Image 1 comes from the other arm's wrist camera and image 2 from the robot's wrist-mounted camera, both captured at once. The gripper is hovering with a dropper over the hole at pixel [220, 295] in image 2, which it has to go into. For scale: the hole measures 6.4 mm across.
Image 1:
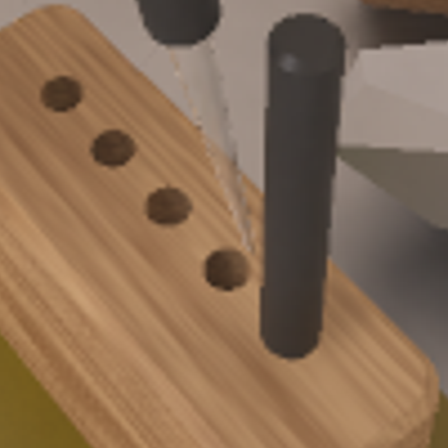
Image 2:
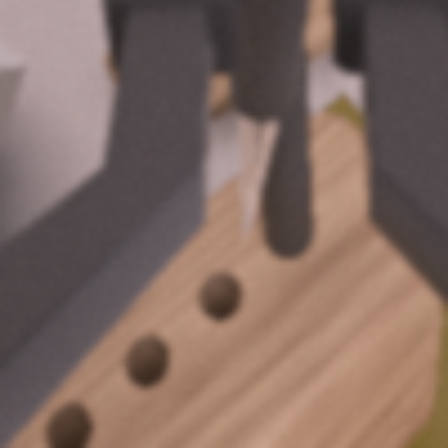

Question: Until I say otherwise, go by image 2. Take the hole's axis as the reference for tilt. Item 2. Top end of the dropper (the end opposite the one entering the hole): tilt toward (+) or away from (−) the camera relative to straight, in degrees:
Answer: 9°
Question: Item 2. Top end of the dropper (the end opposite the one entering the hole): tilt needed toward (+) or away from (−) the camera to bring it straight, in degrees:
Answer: -9°
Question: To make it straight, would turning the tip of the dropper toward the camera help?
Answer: Yes
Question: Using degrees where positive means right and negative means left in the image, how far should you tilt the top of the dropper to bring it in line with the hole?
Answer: -4°
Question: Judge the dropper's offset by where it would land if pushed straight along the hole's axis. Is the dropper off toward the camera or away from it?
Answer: away
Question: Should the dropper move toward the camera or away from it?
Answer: toward
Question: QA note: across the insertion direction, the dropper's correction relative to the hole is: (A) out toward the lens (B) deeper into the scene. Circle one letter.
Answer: A
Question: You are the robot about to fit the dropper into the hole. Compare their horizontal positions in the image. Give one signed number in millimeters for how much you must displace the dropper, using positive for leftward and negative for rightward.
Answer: +4.3 mm
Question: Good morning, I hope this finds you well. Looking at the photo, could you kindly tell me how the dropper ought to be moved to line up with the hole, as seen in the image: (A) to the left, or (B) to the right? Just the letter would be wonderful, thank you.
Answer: A
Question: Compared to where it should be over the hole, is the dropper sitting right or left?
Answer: right
